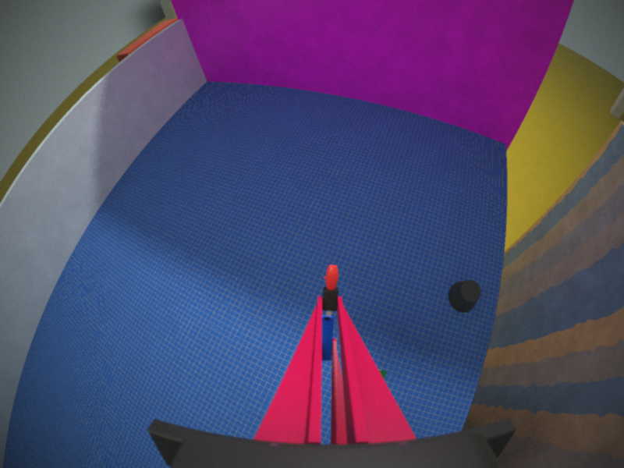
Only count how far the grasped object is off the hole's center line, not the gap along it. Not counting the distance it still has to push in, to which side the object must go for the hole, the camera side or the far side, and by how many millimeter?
To the far side, 2 mm.
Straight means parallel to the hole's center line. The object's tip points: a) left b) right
a
